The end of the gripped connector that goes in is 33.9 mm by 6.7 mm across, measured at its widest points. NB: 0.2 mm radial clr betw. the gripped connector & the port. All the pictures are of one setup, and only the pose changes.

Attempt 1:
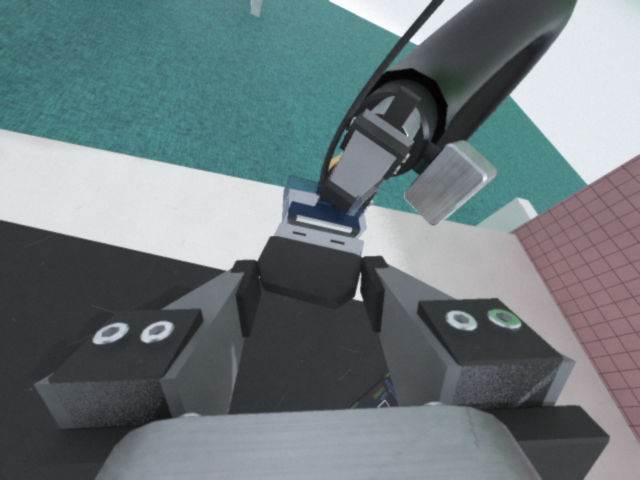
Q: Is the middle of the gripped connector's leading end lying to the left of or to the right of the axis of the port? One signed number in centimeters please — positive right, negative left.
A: -0.20
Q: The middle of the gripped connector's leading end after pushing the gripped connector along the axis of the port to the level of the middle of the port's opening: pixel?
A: [319, 209]
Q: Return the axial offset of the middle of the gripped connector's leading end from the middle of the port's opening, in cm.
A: 1.40 cm

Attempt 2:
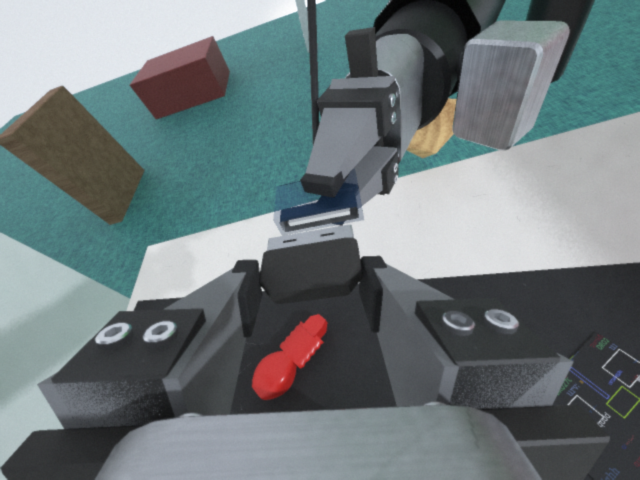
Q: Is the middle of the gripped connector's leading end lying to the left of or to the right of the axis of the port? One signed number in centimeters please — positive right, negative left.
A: -0.36
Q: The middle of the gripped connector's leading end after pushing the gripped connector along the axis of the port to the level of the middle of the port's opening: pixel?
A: [310, 216]
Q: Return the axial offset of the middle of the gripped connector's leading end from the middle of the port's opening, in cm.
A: 1.11 cm

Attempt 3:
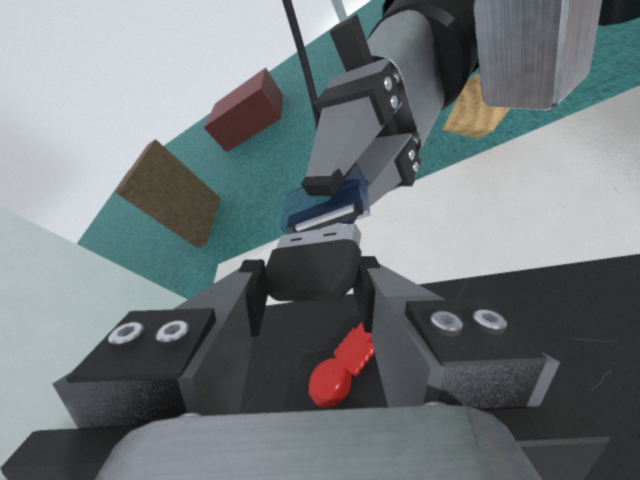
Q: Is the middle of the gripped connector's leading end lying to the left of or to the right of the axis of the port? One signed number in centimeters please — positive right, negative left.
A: -0.15
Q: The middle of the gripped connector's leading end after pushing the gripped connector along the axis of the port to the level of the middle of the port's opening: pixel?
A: [319, 217]
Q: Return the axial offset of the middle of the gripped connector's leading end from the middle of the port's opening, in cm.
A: 0.99 cm

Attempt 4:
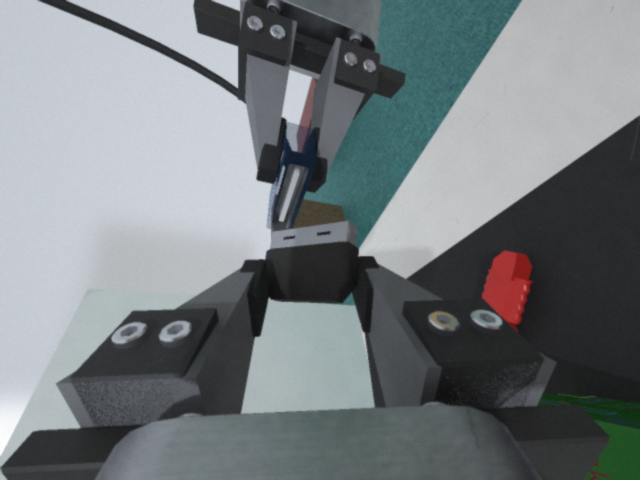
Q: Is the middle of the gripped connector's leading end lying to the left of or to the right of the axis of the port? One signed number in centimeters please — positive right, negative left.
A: 0.90
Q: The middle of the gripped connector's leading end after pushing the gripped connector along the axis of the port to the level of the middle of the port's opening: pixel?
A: [311, 206]
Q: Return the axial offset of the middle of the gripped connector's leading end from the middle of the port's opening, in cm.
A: 1.22 cm

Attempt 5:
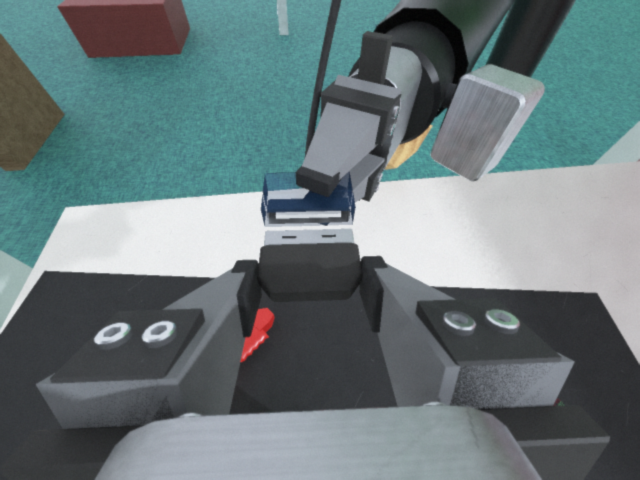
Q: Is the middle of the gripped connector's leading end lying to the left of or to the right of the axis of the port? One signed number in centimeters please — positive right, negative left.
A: 0.00
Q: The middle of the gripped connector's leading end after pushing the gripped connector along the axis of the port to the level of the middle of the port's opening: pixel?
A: [308, 217]
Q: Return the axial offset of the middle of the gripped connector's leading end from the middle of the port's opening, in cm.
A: 0.91 cm

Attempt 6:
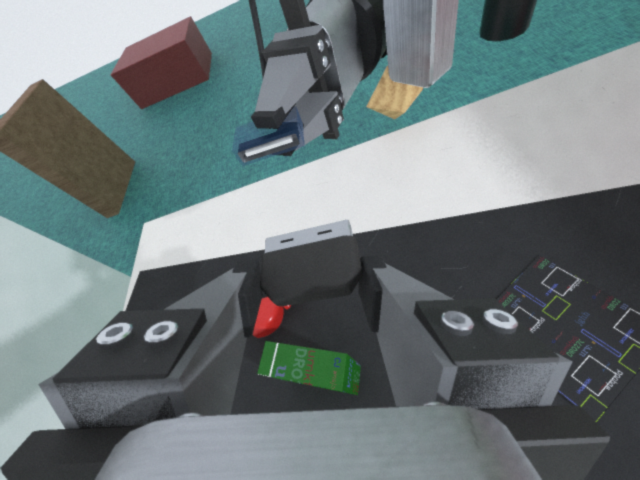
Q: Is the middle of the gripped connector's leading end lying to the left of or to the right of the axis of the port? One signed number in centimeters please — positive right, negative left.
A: 1.72
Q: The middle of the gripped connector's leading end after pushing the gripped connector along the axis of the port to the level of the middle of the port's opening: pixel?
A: [300, 137]
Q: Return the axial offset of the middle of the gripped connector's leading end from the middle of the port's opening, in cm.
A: 6.41 cm

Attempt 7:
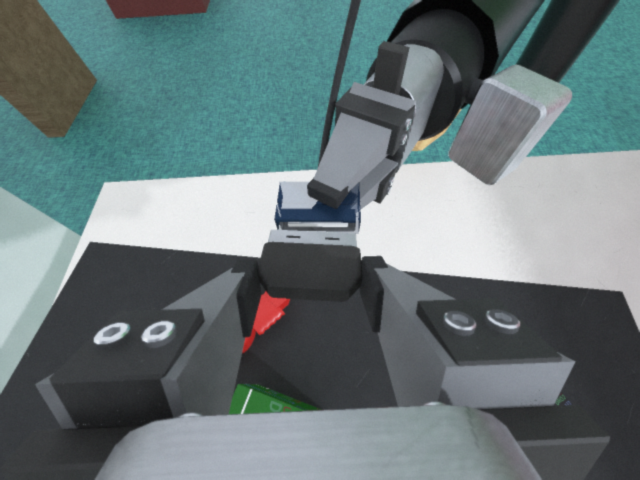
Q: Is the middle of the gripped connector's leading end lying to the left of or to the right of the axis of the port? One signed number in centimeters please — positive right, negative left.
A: -0.17
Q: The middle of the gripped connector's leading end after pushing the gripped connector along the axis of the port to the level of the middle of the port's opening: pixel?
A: [314, 213]
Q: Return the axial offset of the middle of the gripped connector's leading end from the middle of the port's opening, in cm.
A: 1.15 cm
